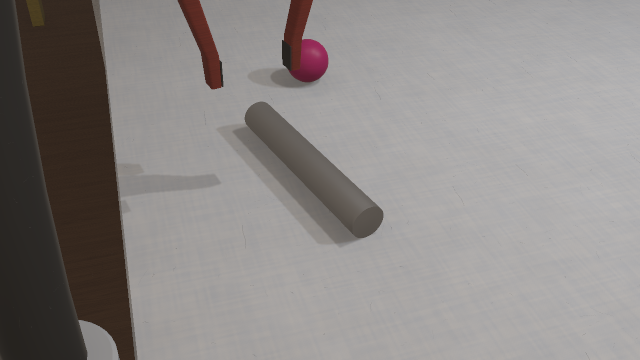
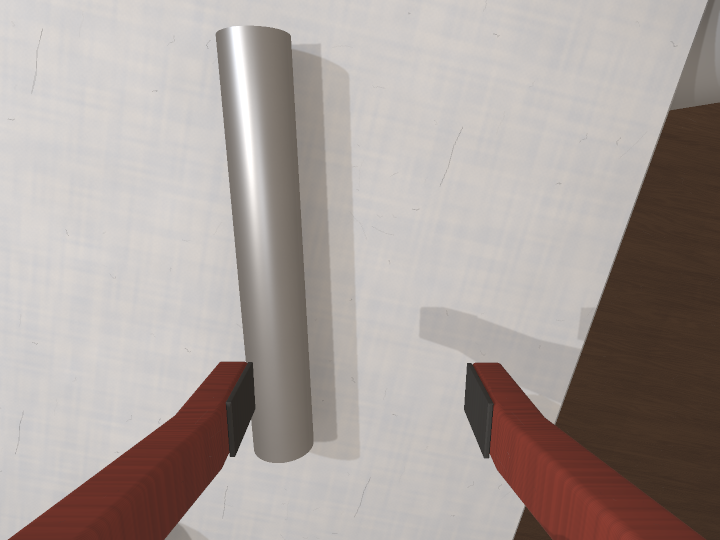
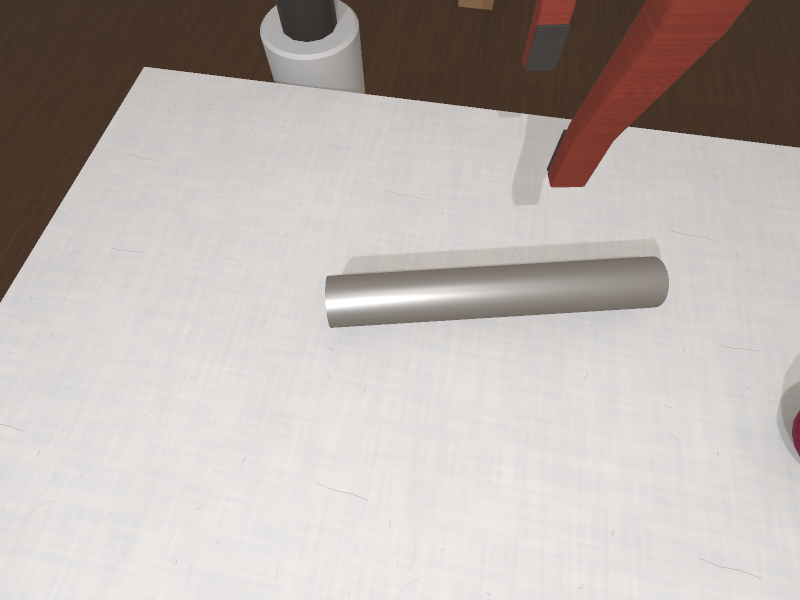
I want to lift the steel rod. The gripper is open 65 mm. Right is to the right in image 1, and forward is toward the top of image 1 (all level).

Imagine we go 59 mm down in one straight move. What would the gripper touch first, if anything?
Nothing
